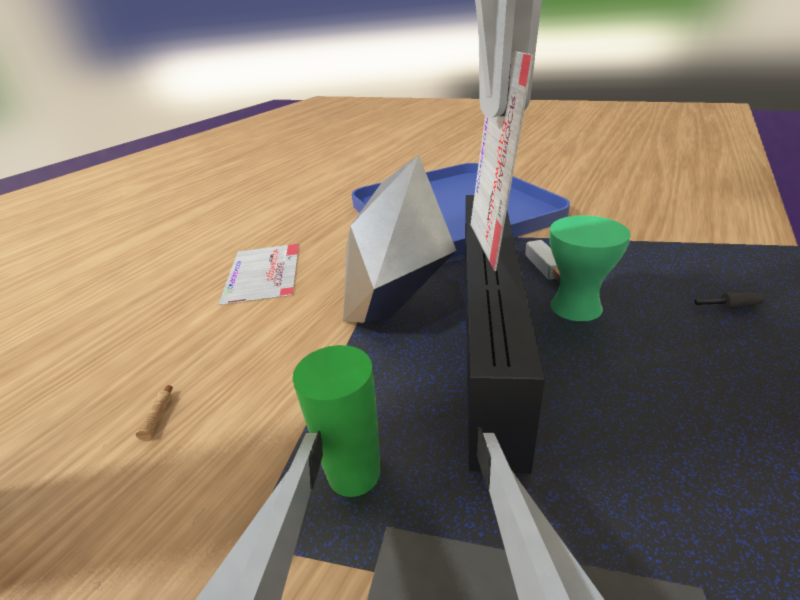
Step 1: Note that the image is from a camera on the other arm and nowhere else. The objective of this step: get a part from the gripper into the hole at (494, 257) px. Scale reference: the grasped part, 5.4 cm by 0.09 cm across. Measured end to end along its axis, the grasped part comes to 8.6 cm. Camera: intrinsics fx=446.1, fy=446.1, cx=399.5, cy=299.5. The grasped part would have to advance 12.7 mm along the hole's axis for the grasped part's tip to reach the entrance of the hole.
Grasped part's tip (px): (481, 245)
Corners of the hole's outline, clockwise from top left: (490, 236), (492, 236), (499, 283), (496, 283)
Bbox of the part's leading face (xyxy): [471, 225, 495, 269]
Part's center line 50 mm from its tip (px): (497, 143)
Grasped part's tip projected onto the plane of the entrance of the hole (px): (481, 267)
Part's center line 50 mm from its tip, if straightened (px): (485, 144)
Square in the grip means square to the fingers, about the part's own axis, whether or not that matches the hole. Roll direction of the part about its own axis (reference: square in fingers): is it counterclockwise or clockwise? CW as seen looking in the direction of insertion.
Clockwise
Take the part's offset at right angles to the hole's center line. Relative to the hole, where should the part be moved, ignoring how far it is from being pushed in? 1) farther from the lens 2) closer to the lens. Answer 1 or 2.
1
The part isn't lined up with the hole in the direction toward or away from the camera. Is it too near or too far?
Too near
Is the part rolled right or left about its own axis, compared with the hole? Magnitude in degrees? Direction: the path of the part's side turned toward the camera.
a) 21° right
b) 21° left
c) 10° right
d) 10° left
c
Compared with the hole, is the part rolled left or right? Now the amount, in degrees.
Right, 10°
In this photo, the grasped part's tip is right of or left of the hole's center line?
Left
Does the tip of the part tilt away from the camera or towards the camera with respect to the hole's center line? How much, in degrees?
Towards, 3°
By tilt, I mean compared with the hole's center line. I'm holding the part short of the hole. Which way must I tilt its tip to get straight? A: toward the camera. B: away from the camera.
B
